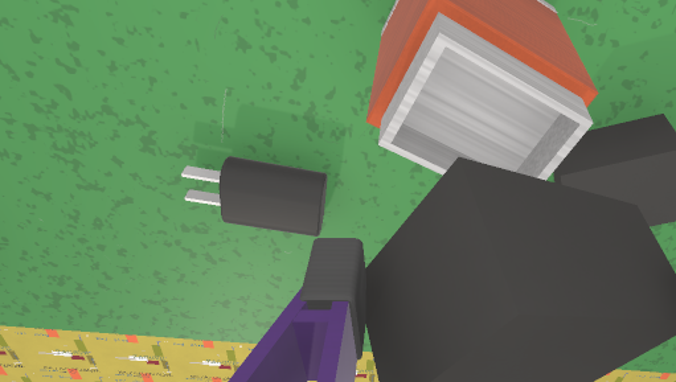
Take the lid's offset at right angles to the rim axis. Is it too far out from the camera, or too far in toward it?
Too far out from the camera, 5.0 mm.
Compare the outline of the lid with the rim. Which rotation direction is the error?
Clockwise
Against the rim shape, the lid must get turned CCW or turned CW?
CCW
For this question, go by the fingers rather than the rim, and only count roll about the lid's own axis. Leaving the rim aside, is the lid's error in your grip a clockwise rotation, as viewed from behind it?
Yes
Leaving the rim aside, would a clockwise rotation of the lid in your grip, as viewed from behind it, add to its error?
Yes
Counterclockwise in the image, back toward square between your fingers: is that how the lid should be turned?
Yes
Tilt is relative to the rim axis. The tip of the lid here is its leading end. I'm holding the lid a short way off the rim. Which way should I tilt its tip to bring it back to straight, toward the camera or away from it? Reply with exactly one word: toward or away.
away
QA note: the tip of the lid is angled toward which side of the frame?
Left
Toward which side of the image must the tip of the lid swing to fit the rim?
Right
